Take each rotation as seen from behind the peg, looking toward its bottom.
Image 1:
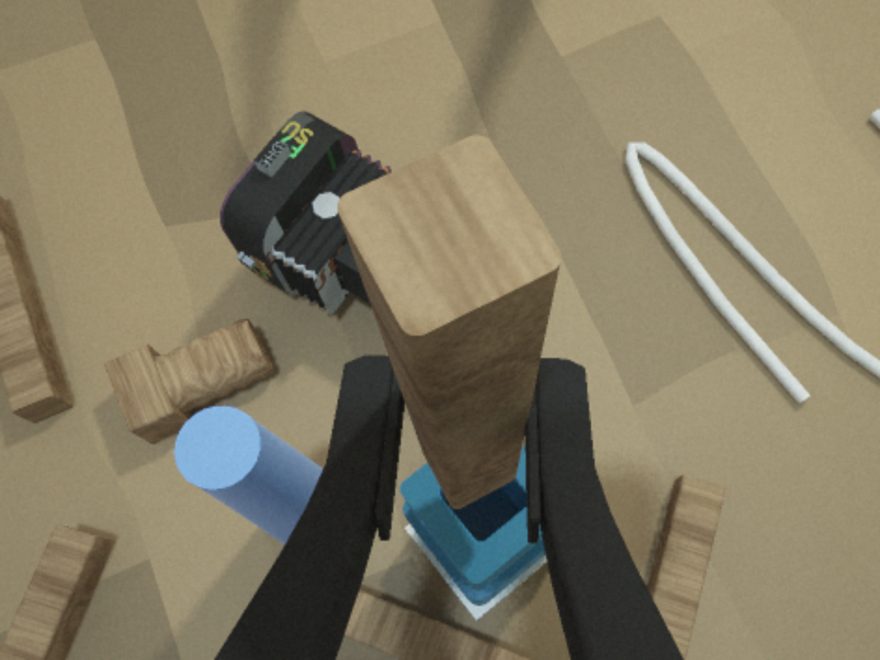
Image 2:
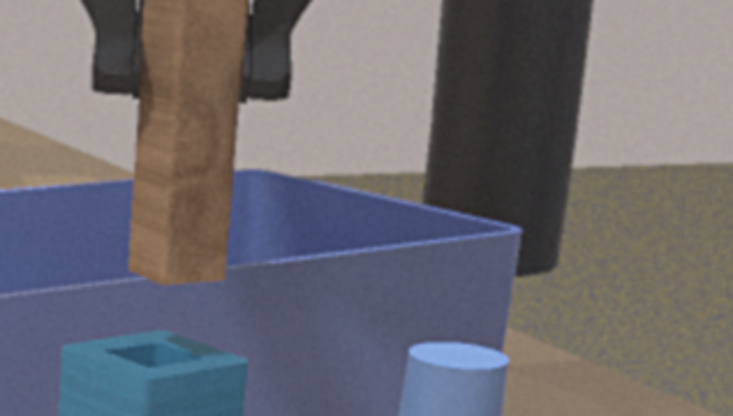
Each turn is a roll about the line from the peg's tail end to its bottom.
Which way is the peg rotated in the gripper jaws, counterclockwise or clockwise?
Counterclockwise
